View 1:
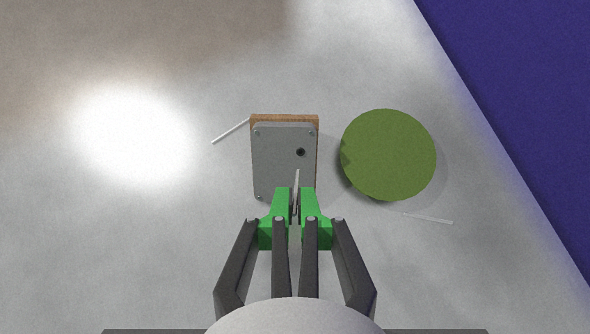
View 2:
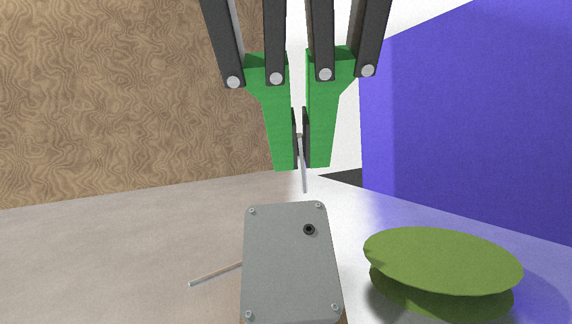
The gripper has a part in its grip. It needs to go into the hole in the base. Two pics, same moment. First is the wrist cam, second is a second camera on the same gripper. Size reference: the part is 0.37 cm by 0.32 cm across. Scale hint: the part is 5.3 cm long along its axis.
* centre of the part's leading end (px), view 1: (298, 170)
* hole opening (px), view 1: (300, 152)
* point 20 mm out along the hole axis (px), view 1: (300, 160)
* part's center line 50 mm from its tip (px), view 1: (294, 212)
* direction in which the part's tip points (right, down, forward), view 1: [0.06, -0.55, 0.83]
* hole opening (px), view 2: (308, 228)
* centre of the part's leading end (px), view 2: (304, 191)
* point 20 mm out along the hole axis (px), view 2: (309, 213)
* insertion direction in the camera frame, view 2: [0.05, 0.68, 0.74]
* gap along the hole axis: 0.043 m
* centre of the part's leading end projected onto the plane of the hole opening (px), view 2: (305, 226)
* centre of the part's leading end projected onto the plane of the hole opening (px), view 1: (297, 150)
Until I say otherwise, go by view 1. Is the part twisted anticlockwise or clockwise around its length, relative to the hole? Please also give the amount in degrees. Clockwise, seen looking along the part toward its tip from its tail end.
Can't tell exactly from this view: somewhere between 33° clockwise and 17° anticlockwise. I'd look again from closer, or from another side.
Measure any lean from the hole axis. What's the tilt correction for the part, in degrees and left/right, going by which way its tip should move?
4° left
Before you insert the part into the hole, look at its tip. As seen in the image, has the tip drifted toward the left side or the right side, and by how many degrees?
The right side, 4 degrees
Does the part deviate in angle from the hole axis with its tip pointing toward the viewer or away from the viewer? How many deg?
toward, 8°
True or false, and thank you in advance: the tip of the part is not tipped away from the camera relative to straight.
True
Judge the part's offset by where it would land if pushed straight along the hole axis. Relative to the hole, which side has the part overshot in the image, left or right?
Left
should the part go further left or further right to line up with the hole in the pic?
further right
